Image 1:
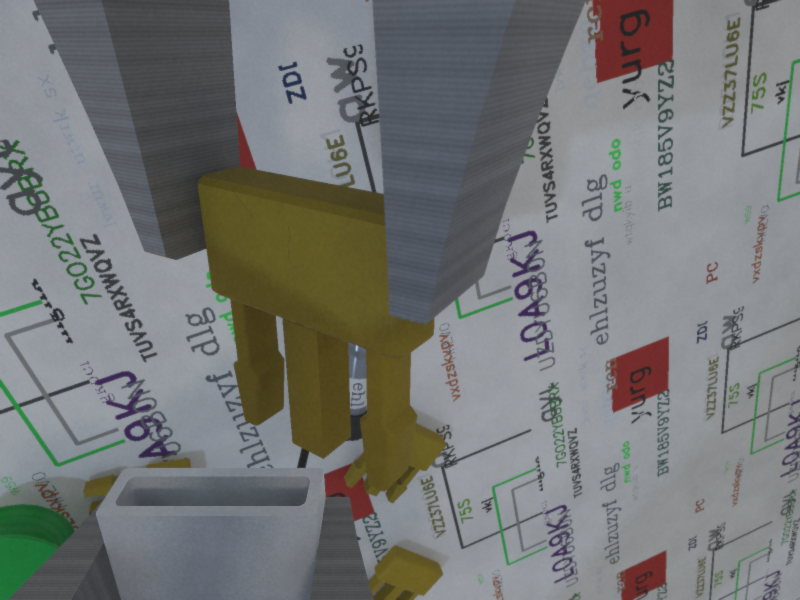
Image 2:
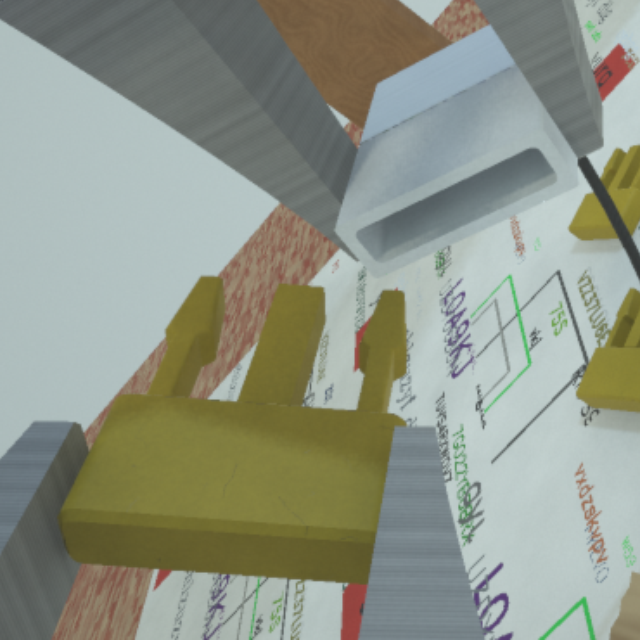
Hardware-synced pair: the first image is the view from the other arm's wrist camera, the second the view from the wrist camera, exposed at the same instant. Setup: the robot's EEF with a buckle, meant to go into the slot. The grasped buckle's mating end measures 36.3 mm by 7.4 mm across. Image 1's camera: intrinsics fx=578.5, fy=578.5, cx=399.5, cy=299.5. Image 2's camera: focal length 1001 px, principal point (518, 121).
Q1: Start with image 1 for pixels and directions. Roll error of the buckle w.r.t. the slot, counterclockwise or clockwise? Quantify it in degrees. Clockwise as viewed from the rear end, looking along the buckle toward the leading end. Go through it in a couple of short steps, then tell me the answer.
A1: Across its leading end, its midline runs from (257, 410) to (397, 479)
Matched to the slot, that would run from (229, 441) to (414, 443)
So it's rolled about 35° clockwise
Answer: 35° clockwise
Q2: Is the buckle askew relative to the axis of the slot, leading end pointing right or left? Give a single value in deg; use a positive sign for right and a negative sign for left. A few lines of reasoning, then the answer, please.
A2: Leading end at (322, 442)
30 mm back along its center line: (313, 287)
If it were straight, that would be at (311, 287)
The difference has a component of 2.3 px right
At about 6.44 px/mm, that's 2.3 / 6.44 = 0.4 mm
Its rear end leans asin(0.4 / 30) = 1° that way, so its leading end points left
Answer: -1
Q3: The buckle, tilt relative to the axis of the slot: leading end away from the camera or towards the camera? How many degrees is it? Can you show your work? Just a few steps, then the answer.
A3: If it were straight, the buckle would be seen about 52° from end-on
It's seen about 52° from end-on
Its rear end leans 52 - 52 = 0°
Answer: 0°
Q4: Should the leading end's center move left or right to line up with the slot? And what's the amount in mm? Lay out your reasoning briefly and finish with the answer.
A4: Leading end at (322, 442), slot at (215, 490)
Gap along the axis ≈ 17.2 mm
Pushed straight in, it lands at (327, 515)
Its miss has a component of 108.6 px right
Scale that way ≈ 5.32 px/mm
Offset = 108.6 / 5.32 = 20.4 mm
Answer: 20.4 mm left
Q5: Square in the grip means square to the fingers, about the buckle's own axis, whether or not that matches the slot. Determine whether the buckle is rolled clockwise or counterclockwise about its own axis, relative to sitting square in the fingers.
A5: clockwise
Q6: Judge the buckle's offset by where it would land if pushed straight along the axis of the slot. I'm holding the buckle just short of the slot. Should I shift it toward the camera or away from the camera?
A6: I should shift it away from the camera.
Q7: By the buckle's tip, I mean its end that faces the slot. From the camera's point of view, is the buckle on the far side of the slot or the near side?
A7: The near side
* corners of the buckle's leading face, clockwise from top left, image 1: (243, 419), (272, 401), (410, 467), (384, 492)
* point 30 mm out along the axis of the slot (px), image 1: (192, 361)
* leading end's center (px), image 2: (303, 300)
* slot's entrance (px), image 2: (454, 207)
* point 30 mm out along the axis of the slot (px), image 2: (438, 329)
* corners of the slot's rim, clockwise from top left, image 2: (352, 233), (536, 144), (560, 180), (379, 265)
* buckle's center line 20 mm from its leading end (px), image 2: (273, 394)
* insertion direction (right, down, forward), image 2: [0.02, -0.52, 0.85]
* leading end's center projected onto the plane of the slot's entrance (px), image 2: (323, 234)
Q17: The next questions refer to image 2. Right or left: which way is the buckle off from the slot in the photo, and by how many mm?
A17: Left, 21.1 mm
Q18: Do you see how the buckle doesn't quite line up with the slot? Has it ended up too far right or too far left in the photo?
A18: It's ended up too far left.
